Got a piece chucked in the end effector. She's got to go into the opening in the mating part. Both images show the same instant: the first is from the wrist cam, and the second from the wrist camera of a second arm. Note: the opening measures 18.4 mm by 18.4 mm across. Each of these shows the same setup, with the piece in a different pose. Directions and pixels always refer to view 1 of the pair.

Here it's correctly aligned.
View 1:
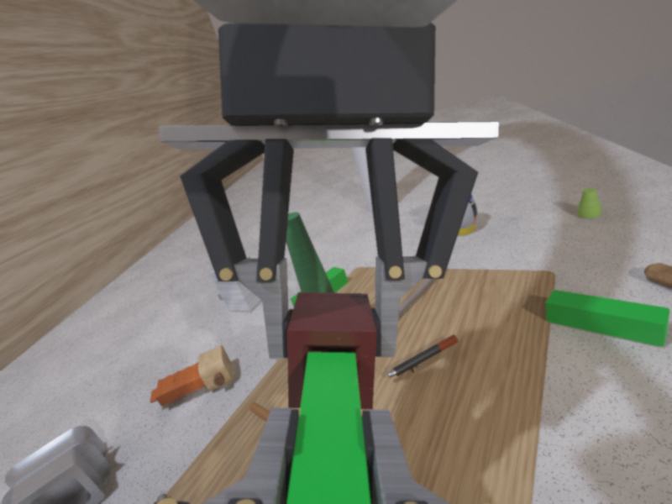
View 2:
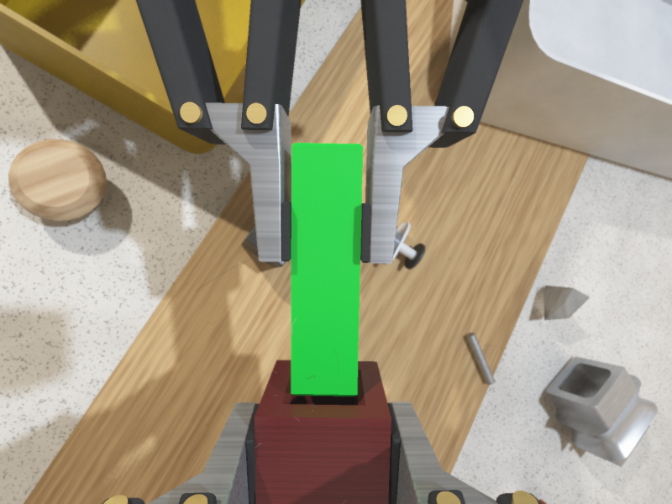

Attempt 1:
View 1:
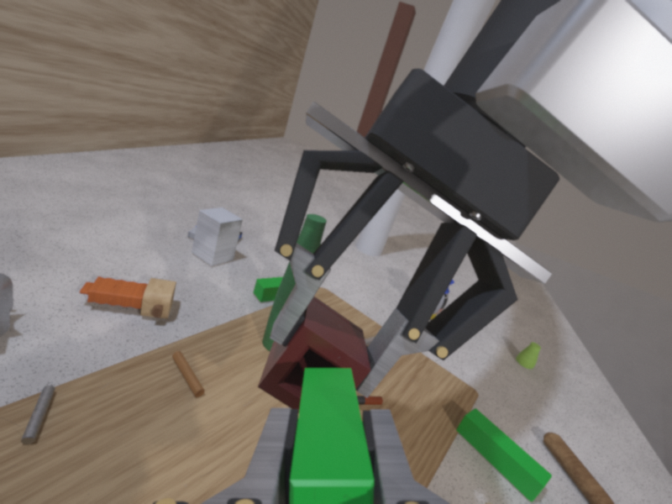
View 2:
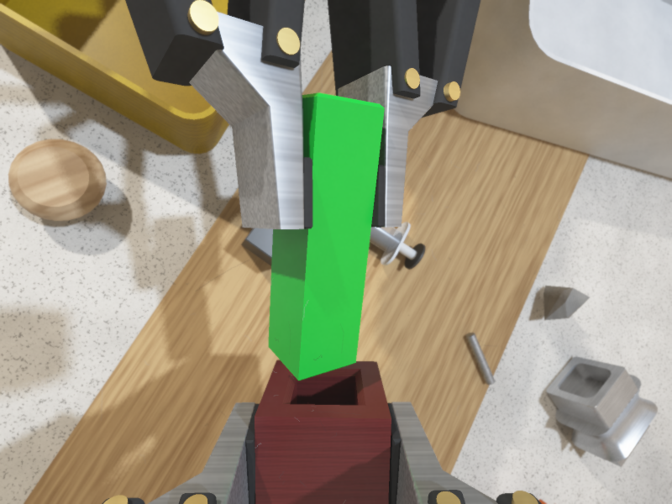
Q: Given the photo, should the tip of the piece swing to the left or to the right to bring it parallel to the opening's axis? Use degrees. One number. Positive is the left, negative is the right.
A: -1.0

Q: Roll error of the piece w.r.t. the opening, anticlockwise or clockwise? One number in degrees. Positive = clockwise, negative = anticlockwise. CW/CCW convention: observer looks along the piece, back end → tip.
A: -34.8
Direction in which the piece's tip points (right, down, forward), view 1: [-0.03, -0.05, 1.00]
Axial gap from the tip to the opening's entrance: 10 mm

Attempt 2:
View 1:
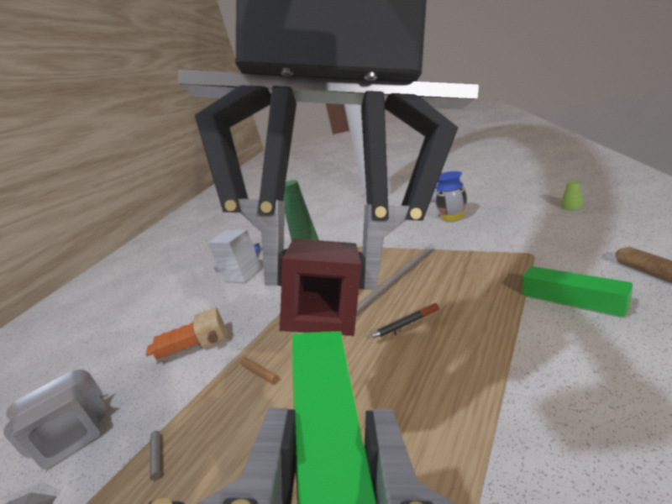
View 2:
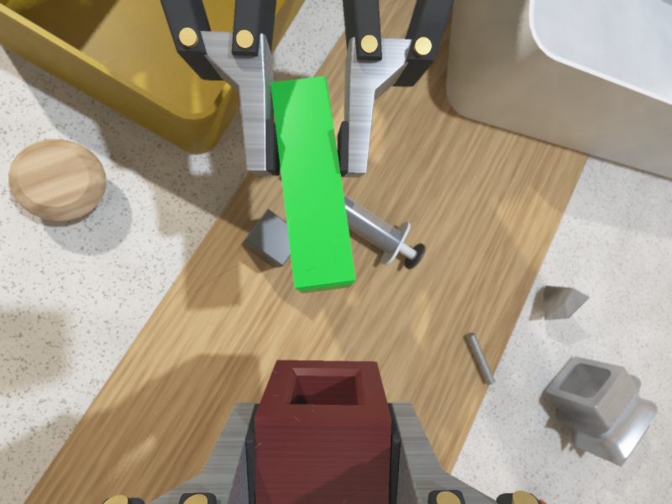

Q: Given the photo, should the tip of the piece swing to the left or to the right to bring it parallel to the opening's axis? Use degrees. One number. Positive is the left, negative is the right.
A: -9.2

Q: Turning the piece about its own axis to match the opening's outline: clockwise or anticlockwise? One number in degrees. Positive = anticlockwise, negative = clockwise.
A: -1.8
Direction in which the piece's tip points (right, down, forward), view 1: [-0.13, -0.52, 0.85]
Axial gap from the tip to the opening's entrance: 26 mm
